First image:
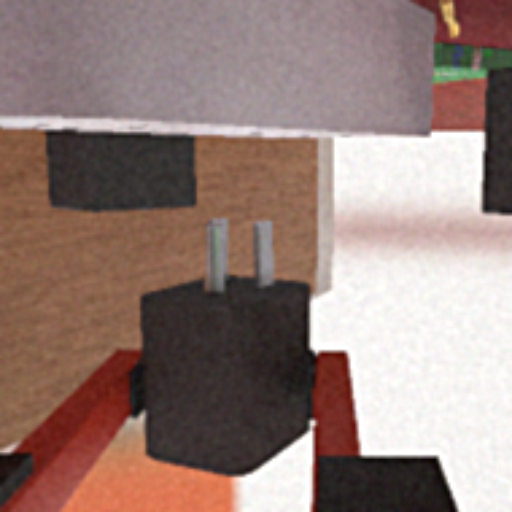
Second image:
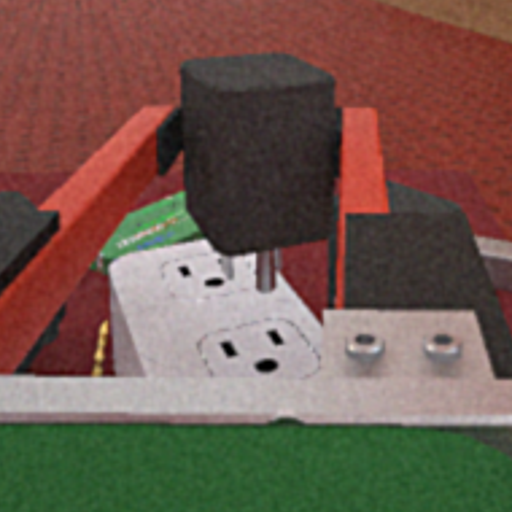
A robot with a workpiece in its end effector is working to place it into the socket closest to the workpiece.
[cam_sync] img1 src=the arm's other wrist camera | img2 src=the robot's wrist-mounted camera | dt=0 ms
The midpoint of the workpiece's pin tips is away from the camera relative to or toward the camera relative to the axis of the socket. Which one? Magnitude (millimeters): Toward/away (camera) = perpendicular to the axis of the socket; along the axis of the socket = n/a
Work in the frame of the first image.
0.1 mm away

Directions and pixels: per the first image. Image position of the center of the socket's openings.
x=227, y=132

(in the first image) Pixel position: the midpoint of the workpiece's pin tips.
x=228, y=222

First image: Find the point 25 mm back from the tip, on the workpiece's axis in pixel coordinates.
x=230, y=327

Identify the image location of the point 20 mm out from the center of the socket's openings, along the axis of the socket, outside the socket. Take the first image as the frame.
x=228, y=221

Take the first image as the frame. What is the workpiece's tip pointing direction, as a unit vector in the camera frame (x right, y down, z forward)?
[0.01, -0.98, -0.19]

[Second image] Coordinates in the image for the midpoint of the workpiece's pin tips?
x=258, y=279

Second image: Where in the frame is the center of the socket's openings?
x=258, y=353

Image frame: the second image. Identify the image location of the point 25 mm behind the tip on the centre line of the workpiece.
x=256, y=184

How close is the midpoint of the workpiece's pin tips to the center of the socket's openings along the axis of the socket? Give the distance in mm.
20.3 mm

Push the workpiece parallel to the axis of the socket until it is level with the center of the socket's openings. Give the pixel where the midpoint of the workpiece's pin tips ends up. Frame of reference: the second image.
x=259, y=353

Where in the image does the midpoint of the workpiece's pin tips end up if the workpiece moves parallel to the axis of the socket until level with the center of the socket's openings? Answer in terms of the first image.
x=226, y=132
